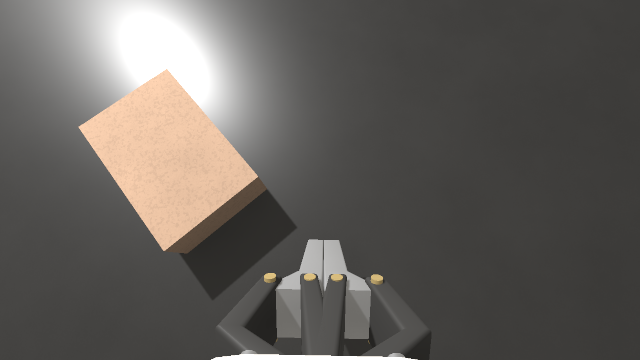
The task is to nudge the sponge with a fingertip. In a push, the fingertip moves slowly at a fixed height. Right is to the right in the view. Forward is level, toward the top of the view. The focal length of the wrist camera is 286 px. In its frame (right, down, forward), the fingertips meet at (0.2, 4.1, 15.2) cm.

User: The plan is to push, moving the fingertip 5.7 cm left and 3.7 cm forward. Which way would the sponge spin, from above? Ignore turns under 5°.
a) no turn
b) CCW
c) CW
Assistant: a

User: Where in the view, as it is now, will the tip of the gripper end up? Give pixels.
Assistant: (223, 190)

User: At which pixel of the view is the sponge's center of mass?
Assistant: (176, 159)

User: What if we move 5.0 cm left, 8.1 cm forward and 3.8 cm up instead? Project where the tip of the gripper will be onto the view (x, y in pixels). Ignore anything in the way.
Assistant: (219, 84)

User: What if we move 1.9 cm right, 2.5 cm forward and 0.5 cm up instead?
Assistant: (359, 209)

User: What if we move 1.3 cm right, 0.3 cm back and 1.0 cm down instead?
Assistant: (346, 264)

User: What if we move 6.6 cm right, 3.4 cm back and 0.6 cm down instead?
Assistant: (451, 326)
